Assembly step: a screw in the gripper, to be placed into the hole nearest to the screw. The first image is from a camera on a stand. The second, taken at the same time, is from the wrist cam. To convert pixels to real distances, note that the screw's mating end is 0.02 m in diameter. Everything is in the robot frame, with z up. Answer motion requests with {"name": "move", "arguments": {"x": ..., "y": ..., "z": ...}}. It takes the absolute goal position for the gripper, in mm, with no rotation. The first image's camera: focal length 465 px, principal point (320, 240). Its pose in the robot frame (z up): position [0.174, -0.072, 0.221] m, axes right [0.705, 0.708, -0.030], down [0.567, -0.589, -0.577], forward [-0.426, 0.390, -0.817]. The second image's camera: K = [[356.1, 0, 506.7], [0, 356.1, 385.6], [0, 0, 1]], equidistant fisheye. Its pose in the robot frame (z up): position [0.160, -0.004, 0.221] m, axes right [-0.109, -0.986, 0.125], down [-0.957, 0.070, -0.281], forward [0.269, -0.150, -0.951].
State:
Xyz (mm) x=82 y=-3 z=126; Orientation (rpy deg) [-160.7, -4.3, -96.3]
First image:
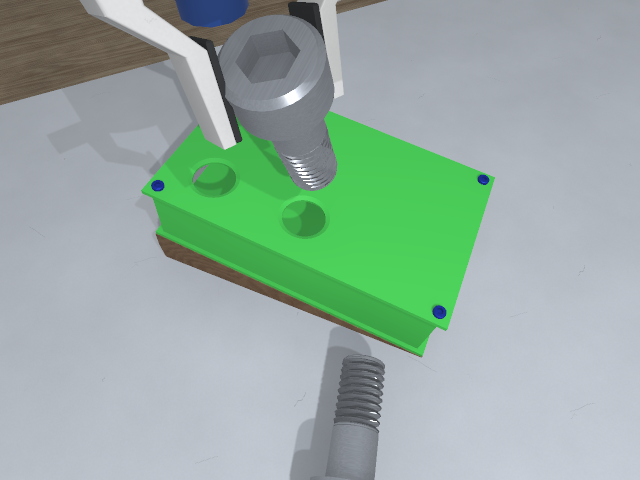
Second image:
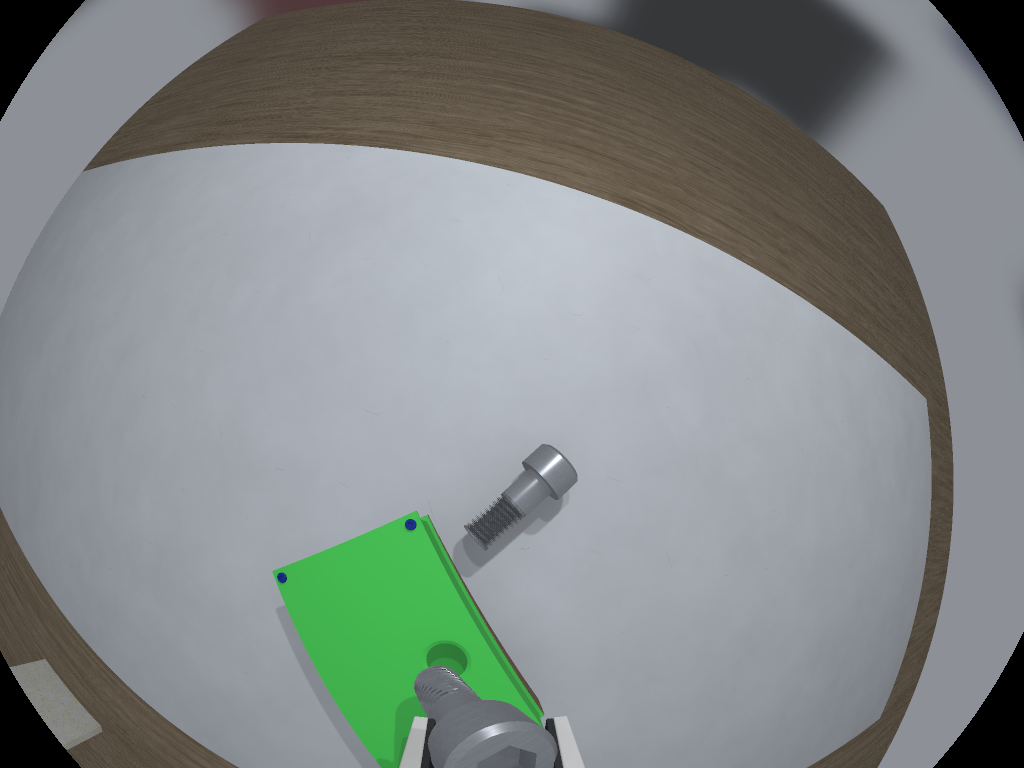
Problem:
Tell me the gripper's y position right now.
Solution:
-3 mm

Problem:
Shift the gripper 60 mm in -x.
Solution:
{"name": "move", "arguments": {"x": 22, "y": -3, "z": 126}}
